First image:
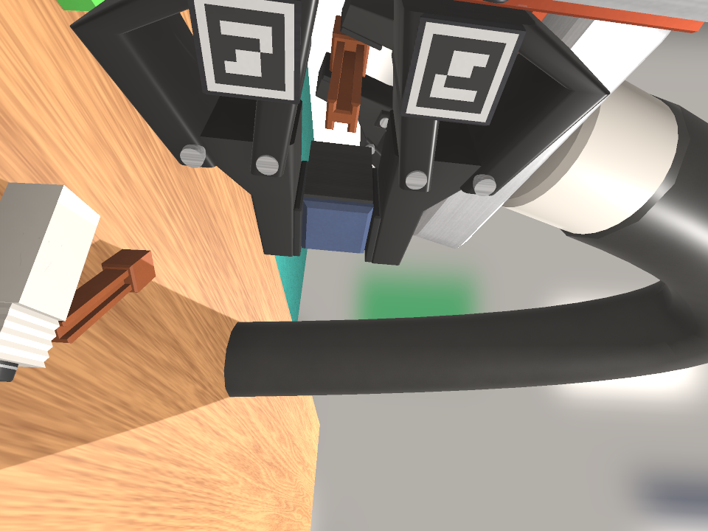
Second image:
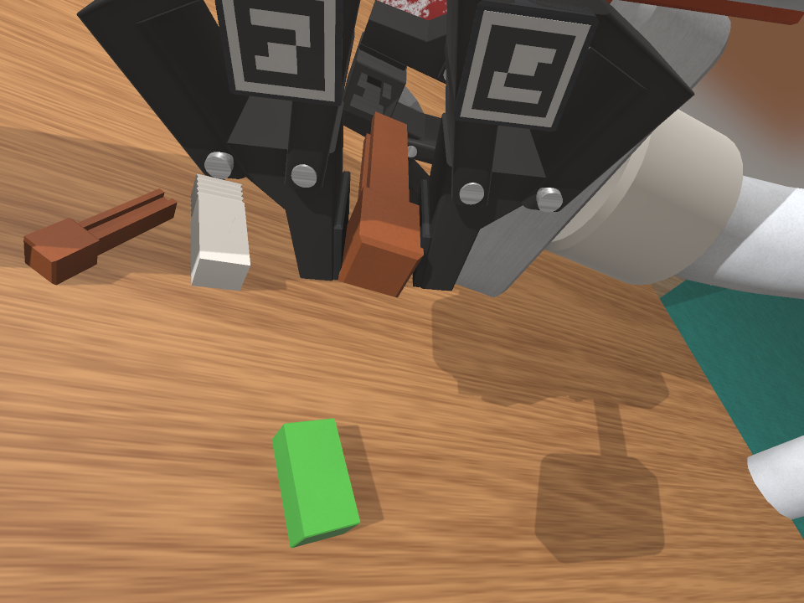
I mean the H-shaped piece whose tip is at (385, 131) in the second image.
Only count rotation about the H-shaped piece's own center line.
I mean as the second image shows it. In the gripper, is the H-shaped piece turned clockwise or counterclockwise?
clockwise
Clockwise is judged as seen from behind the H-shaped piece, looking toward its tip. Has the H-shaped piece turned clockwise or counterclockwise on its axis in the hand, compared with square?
clockwise
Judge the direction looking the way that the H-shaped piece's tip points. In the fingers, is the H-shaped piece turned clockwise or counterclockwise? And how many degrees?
clockwise, 16.2 degrees
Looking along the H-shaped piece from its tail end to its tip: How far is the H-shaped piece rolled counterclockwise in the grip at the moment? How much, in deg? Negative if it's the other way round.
-16.2
